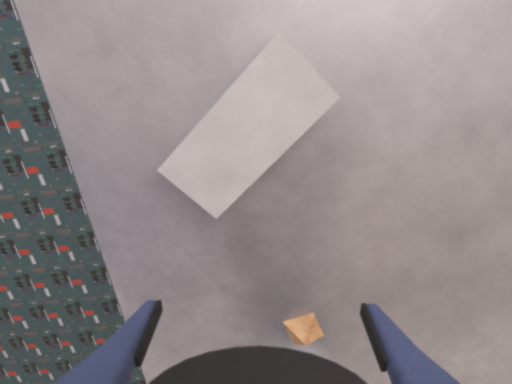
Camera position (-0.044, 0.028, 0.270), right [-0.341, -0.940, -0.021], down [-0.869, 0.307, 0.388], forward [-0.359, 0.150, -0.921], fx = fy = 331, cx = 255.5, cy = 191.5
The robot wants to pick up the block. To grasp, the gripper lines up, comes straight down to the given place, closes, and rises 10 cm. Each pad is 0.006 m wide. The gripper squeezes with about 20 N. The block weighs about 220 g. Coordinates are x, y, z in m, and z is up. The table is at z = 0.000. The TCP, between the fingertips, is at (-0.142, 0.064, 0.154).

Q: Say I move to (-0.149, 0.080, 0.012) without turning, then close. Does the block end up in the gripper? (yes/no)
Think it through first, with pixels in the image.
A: Open fingertips: (195, 199) and (298, 200)
Their height above the table: 0.012 m
Way in: clear.
The fingers overlap it by 0.019 m from their tips.
They meet a corner or a slope.
That's too steep for friction to hold.
Answer: no

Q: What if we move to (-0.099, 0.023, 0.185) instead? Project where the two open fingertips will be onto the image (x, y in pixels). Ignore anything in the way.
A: (193, 235) and (493, 239)

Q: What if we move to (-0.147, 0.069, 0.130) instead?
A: (172, 281) and (340, 283)

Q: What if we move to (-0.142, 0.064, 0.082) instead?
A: (193, 227) and (329, 228)

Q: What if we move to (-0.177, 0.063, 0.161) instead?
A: (193, 371) and (383, 375)

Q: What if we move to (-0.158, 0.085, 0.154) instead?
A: (138, 341) and (324, 344)

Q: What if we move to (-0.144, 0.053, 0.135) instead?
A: (195, 276) and (373, 278)

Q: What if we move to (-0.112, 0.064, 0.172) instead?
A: (112, 277) and (354, 281)

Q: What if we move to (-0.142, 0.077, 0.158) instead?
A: (133, 317) and (332, 321)
